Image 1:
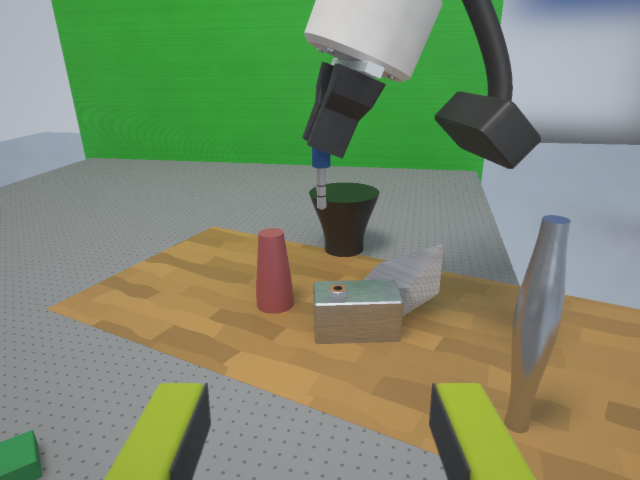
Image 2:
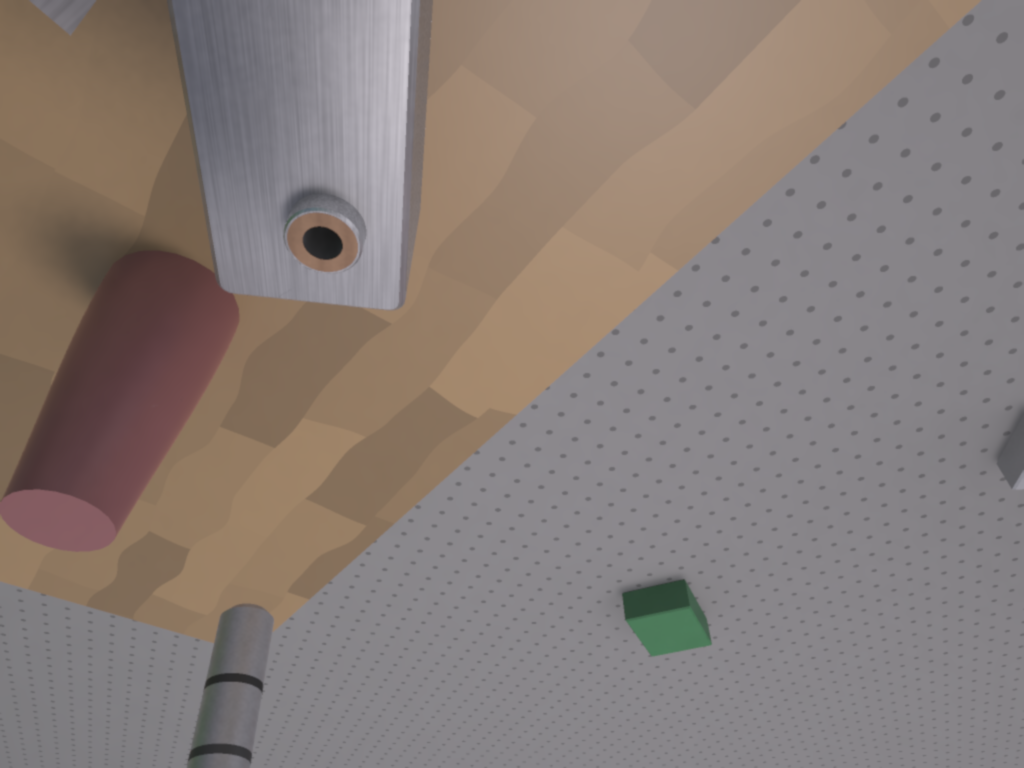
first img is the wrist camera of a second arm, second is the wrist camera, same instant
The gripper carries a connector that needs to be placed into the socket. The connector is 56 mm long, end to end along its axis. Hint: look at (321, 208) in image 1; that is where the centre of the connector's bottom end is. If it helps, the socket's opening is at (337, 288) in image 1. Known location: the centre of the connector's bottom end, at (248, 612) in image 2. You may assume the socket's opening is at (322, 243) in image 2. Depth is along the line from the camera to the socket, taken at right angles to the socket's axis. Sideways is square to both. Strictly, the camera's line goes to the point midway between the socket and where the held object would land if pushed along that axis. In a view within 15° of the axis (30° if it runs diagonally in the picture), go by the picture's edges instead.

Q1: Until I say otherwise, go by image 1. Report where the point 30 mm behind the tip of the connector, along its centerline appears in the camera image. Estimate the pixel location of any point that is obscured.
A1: (321, 165)
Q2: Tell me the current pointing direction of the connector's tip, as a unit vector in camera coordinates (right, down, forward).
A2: [0.01, 0.89, 0.45]
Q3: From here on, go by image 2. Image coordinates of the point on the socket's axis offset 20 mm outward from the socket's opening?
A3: (299, 316)
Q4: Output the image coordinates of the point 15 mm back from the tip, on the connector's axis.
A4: (224, 739)
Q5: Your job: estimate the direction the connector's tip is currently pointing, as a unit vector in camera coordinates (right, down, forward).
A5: [-0.08, -0.70, 0.71]
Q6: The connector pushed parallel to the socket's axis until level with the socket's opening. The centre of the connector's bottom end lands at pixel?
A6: (336, 294)
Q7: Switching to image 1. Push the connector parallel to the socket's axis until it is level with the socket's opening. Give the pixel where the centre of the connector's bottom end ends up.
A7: (323, 290)
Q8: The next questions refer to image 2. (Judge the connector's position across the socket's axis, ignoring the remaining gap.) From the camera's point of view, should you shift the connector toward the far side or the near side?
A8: The near side
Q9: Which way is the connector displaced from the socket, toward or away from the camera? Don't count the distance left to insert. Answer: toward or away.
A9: away
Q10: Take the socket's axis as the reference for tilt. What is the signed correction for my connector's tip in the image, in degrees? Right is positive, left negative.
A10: 4°
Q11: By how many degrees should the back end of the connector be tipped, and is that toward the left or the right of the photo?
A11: 4°, toward the left.
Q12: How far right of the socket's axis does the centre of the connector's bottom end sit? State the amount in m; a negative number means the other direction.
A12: 0.0048
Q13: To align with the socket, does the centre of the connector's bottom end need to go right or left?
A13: Left
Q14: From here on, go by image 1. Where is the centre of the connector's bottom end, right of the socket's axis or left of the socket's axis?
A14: Left
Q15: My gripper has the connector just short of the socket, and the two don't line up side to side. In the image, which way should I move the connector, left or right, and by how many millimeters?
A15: Right, 11.0 mm
